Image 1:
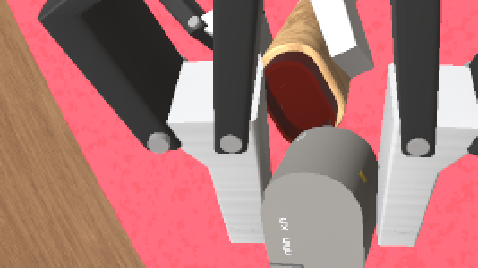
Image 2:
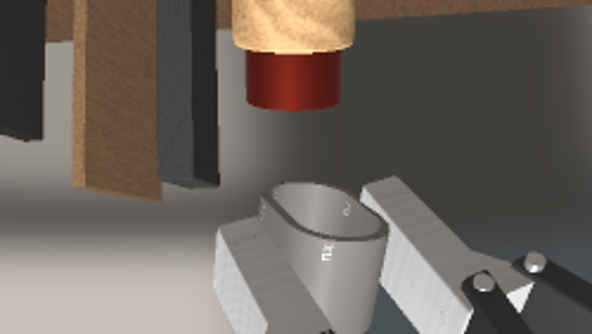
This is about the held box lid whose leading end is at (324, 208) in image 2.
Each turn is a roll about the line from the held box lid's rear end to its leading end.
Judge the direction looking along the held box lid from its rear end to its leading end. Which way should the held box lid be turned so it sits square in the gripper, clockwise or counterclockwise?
Clockwise

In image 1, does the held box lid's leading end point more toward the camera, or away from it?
Away
